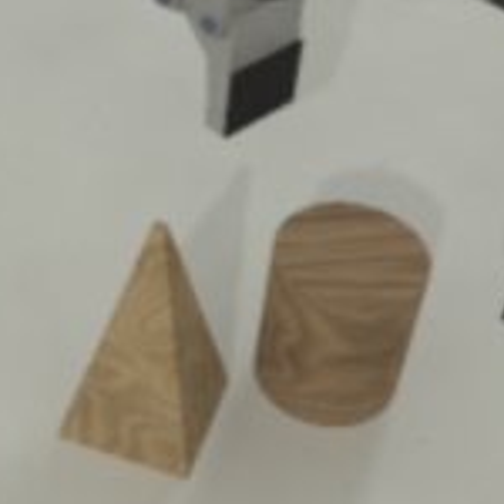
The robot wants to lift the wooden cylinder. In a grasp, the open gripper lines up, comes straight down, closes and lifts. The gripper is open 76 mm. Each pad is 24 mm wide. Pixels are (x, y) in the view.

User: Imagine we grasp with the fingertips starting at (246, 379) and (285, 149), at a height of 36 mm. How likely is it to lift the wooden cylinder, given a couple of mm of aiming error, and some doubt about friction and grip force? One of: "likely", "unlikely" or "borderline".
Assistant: borderline
